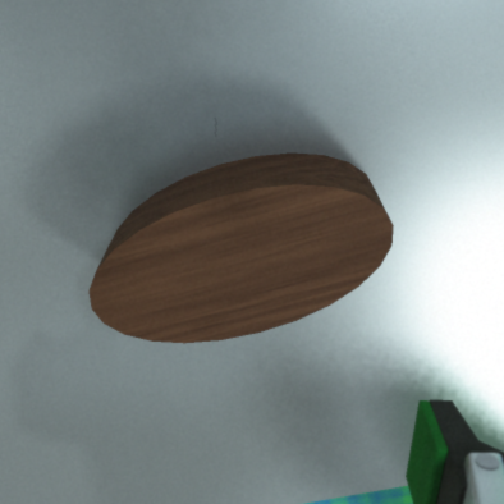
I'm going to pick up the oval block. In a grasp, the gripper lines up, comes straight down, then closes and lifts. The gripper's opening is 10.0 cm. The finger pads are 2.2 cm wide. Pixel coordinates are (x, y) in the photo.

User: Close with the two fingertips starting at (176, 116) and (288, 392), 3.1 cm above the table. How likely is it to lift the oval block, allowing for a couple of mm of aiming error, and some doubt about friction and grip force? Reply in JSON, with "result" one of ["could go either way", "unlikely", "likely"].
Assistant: {"result": "likely"}
